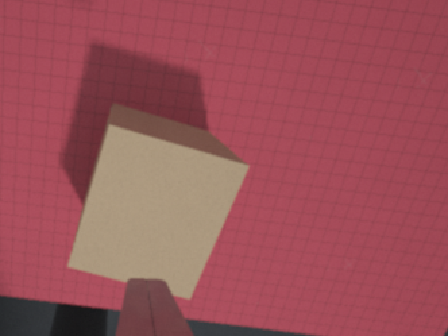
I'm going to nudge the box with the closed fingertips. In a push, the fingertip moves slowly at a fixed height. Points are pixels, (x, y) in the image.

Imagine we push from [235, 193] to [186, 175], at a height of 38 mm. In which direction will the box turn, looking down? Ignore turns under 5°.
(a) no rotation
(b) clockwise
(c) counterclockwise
c
